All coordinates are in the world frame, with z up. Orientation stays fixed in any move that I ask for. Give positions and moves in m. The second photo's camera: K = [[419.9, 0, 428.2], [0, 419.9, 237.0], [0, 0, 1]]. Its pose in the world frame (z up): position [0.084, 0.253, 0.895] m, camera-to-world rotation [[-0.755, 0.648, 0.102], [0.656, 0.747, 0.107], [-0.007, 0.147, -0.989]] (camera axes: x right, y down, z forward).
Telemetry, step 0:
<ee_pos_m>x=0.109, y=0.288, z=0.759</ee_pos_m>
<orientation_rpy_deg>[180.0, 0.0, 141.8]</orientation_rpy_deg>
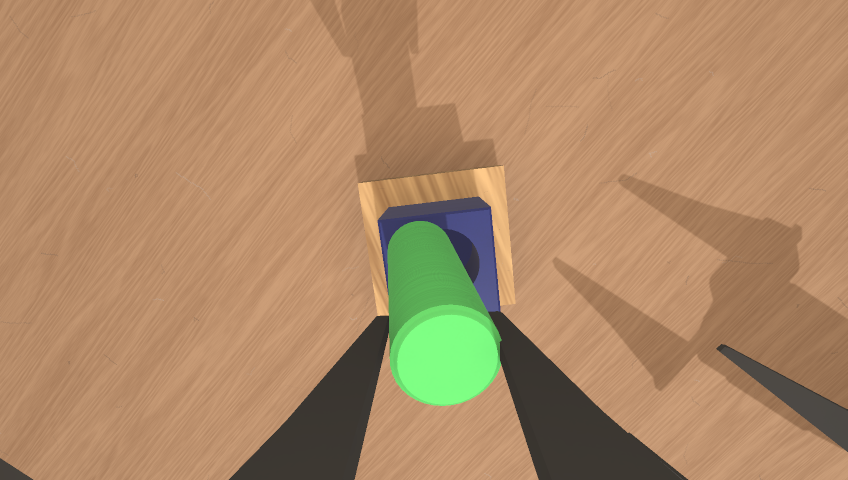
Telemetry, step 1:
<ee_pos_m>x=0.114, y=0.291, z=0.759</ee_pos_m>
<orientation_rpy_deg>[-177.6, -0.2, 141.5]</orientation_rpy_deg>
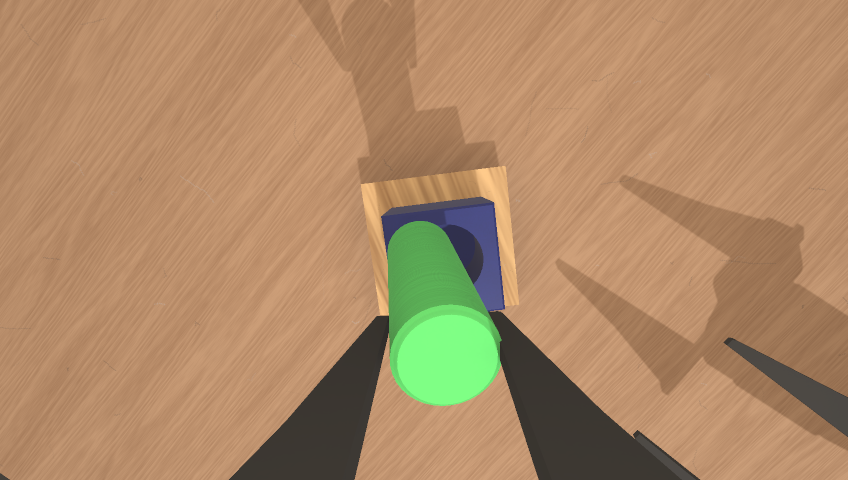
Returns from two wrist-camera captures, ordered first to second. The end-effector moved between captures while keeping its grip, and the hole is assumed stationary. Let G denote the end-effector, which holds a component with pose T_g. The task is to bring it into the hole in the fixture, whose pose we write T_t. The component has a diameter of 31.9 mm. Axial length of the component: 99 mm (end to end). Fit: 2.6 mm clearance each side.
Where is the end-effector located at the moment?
x=0.114, y=0.291, z=0.759
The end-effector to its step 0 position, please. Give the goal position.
x=0.109, y=0.288, z=0.759
